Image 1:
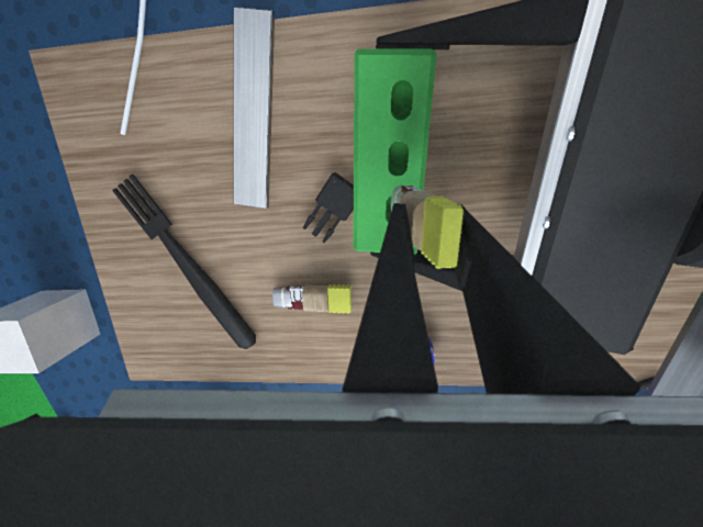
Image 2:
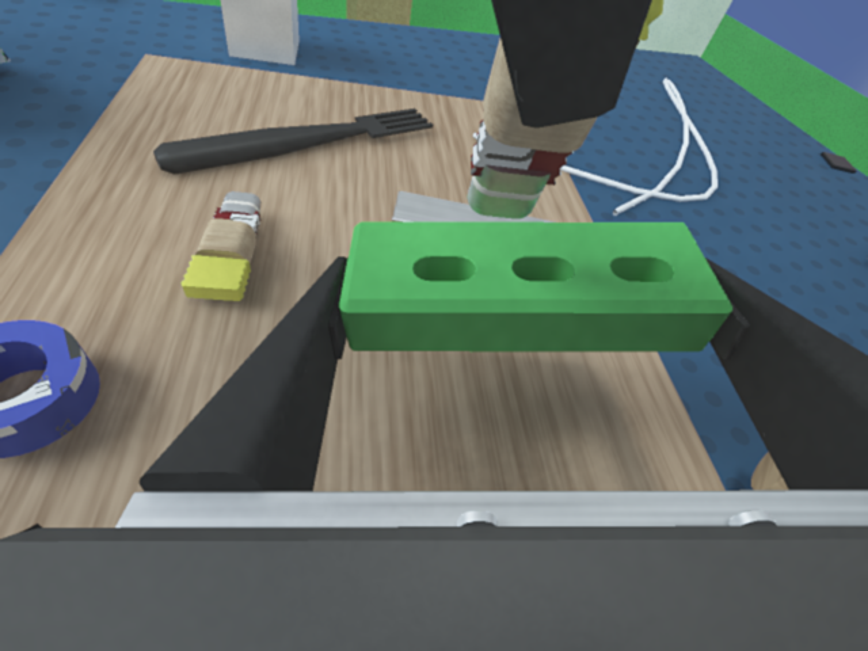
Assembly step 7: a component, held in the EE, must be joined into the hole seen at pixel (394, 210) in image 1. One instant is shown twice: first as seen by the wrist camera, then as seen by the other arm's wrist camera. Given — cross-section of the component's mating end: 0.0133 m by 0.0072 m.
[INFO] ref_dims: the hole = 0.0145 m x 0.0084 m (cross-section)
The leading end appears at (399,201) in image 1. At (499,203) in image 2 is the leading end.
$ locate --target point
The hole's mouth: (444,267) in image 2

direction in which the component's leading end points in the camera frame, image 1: [-0.17, -0.36, 0.92]
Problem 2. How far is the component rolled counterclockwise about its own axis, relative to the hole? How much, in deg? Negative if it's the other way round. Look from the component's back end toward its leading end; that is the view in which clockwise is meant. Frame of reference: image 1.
0
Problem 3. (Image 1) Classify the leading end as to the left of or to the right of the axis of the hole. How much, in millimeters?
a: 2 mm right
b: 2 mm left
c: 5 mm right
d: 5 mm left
a
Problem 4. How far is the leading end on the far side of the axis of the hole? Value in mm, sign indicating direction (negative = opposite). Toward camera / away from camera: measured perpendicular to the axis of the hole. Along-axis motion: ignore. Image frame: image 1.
-11
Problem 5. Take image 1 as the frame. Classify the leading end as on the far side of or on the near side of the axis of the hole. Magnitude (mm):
near side, 11 mm
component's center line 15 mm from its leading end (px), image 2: (523,145)
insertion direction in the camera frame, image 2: [-0.01, 0.64, 0.76]
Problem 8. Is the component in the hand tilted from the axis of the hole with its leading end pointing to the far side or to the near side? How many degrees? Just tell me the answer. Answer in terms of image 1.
far side, 9 deg
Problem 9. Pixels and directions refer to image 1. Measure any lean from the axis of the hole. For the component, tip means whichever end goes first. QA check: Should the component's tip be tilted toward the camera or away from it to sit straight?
The tip should be tilted 9° toward the camera.
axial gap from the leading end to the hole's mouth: 19 mm
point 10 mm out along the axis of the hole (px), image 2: (445,233)
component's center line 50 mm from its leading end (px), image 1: (449,238)
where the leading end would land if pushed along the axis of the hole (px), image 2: (490,274)
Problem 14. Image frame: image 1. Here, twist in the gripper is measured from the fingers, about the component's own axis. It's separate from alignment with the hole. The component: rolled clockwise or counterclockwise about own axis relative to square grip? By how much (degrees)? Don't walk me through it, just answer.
0 deg
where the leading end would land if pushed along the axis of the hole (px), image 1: (401,187)
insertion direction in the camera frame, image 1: [0.14, -0.48, 0.87]
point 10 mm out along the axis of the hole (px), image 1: (393,218)
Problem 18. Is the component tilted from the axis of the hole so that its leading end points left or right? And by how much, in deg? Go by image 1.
left, 17 deg
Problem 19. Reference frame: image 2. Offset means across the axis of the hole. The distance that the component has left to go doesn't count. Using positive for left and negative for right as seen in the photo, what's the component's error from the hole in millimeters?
-11 mm
